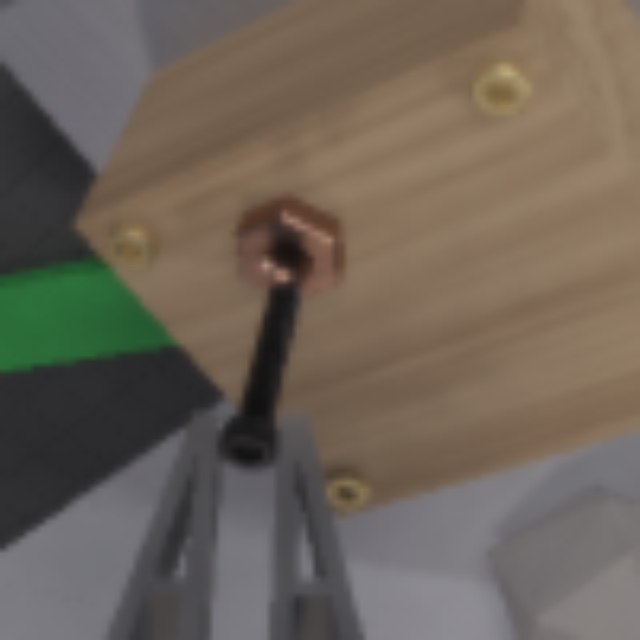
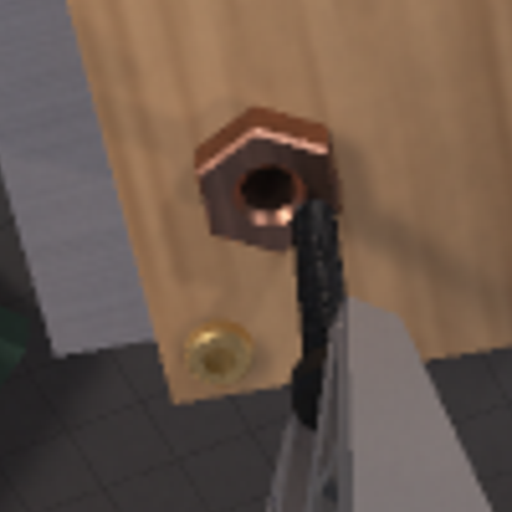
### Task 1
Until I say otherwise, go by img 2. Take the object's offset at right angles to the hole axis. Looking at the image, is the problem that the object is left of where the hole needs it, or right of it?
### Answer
It's right of it.
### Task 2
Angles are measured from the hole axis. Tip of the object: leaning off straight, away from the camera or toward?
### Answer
Away
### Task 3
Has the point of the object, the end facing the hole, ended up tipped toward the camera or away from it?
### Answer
Away from it
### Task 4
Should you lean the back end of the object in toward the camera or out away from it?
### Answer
away
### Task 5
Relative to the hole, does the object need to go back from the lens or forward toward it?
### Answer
Forward toward the lens, 1.8 mm.
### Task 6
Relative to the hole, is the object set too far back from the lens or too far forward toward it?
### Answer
Too far back from the lens, 1.8 mm.
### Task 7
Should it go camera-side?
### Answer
Yes.
